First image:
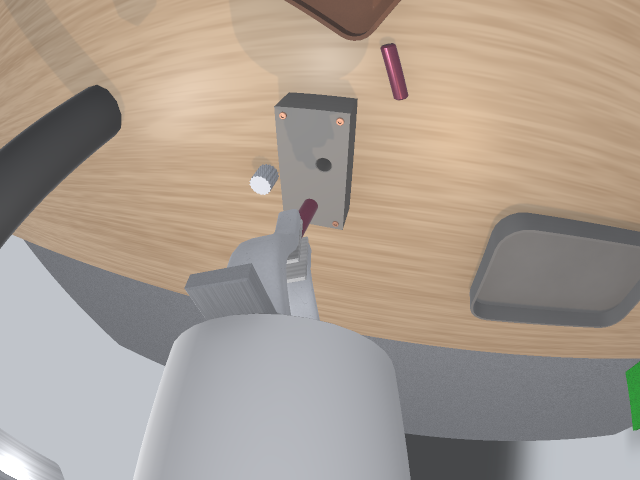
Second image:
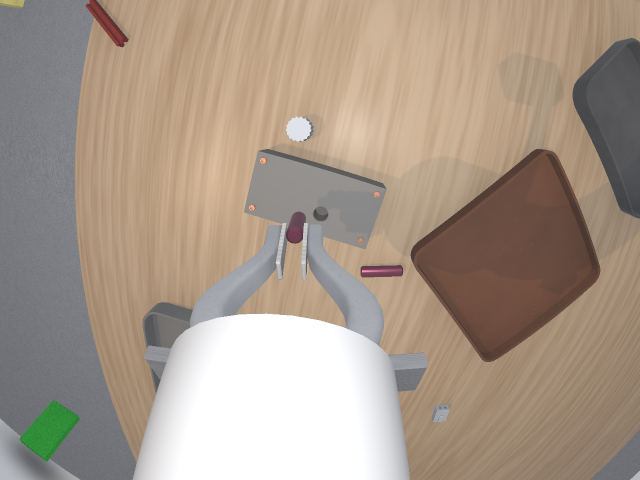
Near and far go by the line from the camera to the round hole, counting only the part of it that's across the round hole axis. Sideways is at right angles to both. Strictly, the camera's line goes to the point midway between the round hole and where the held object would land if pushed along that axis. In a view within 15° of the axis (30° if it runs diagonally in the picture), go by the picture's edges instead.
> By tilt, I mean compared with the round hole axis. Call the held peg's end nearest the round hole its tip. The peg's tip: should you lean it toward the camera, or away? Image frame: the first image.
toward
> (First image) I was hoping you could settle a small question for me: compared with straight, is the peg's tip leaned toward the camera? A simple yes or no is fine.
No
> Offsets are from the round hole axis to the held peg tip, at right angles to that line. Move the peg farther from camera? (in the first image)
No
